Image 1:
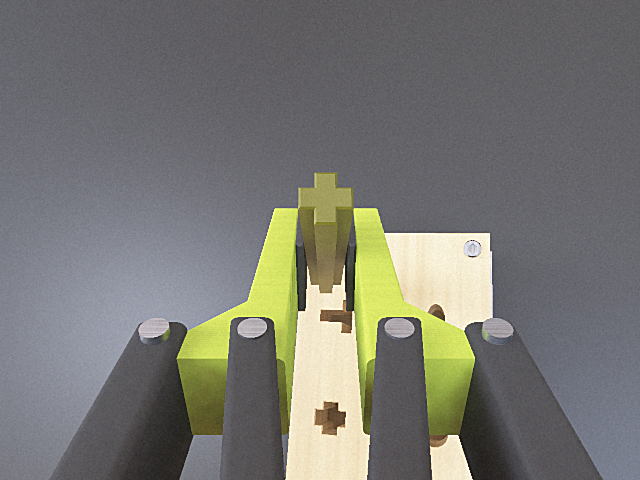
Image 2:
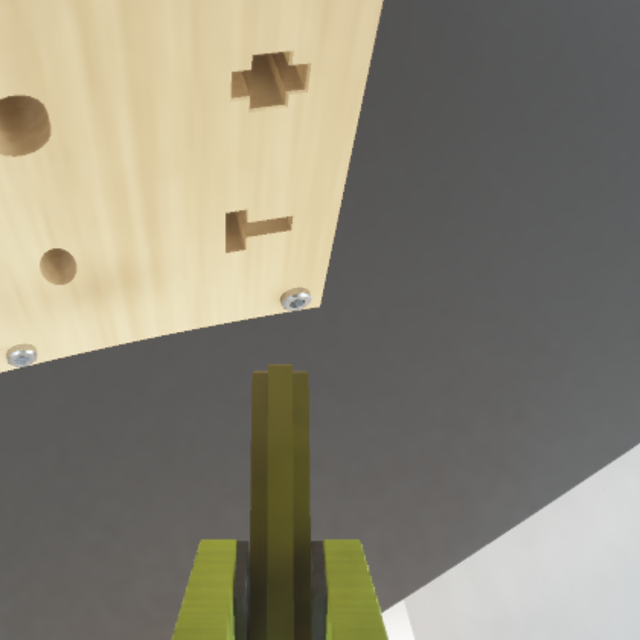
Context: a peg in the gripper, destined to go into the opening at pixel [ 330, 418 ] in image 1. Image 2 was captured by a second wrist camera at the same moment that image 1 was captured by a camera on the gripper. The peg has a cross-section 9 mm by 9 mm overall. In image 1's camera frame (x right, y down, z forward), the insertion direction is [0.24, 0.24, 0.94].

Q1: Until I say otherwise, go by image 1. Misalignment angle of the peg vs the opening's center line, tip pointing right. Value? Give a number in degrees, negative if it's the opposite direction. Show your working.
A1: Tip at (325, 278)
50 mm back along its center line: (325, 236)
If it were straight, that would be at (268, 238)
The difference has a component of 55.1 px right
At about 4.62 px/mm, that's 55.1 / 4.62 = 11.9 mm
Its tail end leans asin(11.9 / 50) = 14° that way, so its tip points left
Answer: -14

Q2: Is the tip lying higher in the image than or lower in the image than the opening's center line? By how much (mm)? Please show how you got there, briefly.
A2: Tip at (325, 278), opening at (330, 418)
Gap along the axis ≈ 23.3 mm
Pushed straight in, it lands at (342, 290)
Its miss has a component of 127.8 px toward the top of the picture
Scale that way ≈ 3.08 px/mm
Offset = 127.8 / 3.08 = 41.5 mm
Answer: Higher, 41.5 mm

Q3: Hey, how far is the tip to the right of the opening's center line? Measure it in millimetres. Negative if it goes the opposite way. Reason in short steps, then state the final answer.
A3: Tip at (325, 278), opening at (330, 418)
Gap along the axis ≈ 23.3 mm
Pushed straight in, it lands at (342, 290)
Its miss has a component of 12.6 px right
Scale that way ≈ 2.94 px/mm
Offset = 12.6 / 2.94 = 4.3 mm
Answer: 4.3

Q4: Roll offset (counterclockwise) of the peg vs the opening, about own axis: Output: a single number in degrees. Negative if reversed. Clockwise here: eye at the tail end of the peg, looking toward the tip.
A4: 4

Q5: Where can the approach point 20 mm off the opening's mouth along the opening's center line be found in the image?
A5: (314, 424)

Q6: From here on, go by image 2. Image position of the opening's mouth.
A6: (269, 82)

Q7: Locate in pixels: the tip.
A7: (280, 375)

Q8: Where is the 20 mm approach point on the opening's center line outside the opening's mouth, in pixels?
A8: (309, 191)

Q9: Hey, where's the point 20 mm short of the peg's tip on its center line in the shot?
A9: (280, 493)

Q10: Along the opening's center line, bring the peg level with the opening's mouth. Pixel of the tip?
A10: (247, 260)

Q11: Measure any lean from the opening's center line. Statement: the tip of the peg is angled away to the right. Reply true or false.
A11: true

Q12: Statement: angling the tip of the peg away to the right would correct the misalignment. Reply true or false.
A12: false
